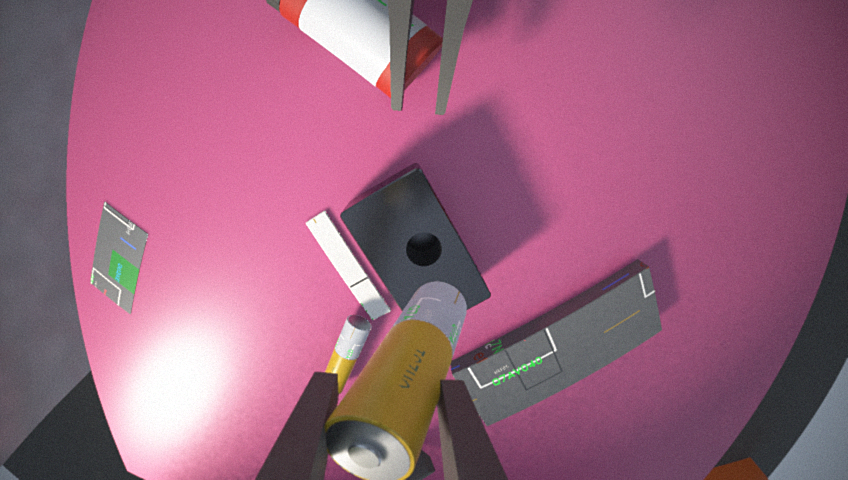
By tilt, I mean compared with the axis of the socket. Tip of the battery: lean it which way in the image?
Left
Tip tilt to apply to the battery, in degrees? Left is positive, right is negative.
+16°
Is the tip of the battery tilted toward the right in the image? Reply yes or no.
yes
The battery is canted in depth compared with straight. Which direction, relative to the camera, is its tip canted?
Away from the camera
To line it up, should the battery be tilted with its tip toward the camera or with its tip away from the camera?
Tilt it 5° with its tip toward the camera.
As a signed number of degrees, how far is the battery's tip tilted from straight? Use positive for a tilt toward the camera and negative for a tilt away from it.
-5°
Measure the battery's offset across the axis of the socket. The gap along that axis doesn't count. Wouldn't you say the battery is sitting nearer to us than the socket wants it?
Yes
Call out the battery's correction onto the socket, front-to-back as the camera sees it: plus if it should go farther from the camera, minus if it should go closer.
+11 mm
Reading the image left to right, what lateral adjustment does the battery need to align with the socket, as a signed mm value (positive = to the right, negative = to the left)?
-2 mm
